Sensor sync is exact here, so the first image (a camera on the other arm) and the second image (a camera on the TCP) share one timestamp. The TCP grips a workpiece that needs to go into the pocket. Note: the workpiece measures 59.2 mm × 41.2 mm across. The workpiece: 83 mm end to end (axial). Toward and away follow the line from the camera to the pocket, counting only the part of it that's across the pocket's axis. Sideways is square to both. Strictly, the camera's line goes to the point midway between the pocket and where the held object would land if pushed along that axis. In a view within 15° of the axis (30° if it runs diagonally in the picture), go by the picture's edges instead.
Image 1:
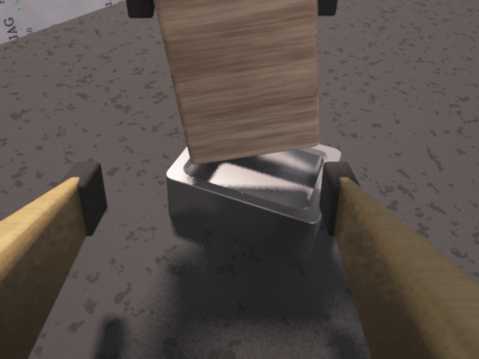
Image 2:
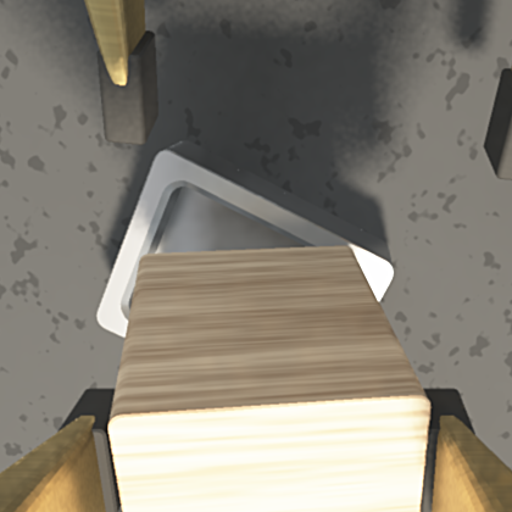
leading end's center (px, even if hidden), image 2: x=251, y=317
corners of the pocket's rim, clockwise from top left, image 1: x=219, y=124, x=326, y=154, x=305, y=208, x=183, y=171

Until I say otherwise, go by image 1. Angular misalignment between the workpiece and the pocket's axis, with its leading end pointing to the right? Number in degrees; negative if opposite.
11

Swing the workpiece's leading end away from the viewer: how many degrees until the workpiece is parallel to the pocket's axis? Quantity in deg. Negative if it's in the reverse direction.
5

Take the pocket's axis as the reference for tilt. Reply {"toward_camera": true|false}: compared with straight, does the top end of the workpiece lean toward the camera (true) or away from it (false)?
{"toward_camera": false}
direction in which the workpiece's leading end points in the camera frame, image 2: [-0.14, -0.53, 0.83]
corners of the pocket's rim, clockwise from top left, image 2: x=174, y=182, x=364, y=277, x=301, y=396, x=122, y=313
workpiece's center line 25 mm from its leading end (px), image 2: x=257, y=358
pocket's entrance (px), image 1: x=257, y=162
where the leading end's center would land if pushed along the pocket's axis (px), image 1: x=247, y=161
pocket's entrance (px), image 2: x=241, y=295
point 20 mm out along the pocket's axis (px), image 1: x=261, y=130
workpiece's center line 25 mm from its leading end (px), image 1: x=244, y=86
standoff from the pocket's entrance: 18 mm
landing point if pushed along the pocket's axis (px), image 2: x=258, y=299

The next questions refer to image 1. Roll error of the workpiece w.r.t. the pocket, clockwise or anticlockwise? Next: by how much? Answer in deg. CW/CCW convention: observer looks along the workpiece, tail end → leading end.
26 degrees anticlockwise

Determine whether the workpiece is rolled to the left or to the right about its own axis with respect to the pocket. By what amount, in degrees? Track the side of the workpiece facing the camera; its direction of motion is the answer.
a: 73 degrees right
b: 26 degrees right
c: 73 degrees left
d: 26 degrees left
b
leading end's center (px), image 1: x=250, y=133
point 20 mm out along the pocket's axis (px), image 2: x=232, y=316
